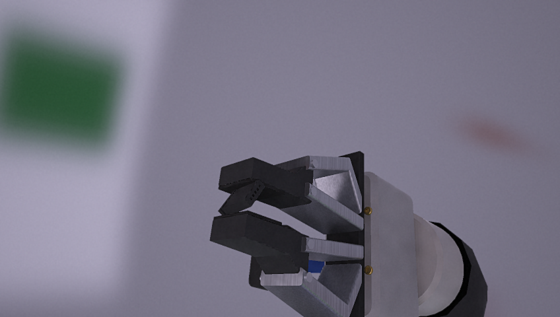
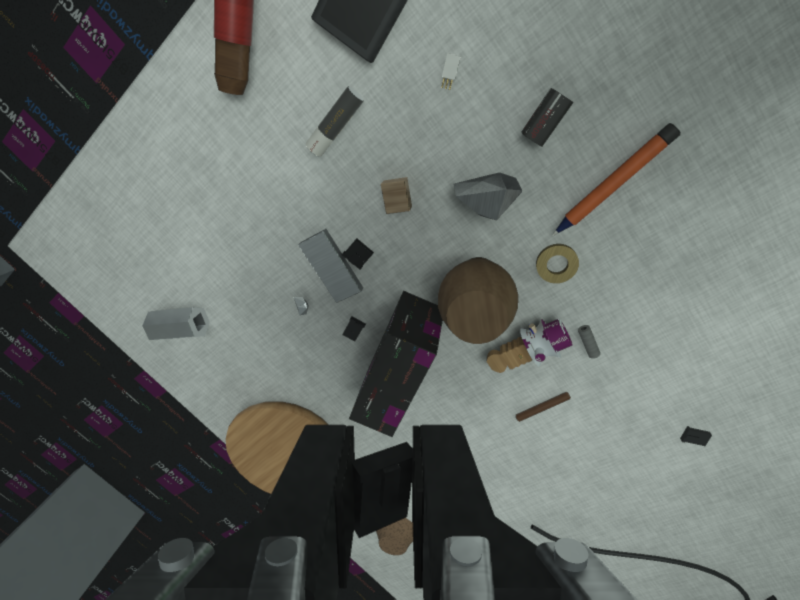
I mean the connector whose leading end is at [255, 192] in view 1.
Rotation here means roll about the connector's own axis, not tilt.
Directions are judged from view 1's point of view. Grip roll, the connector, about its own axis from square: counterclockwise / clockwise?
clockwise
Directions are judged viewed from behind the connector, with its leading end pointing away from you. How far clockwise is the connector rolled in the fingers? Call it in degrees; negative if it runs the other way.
-31
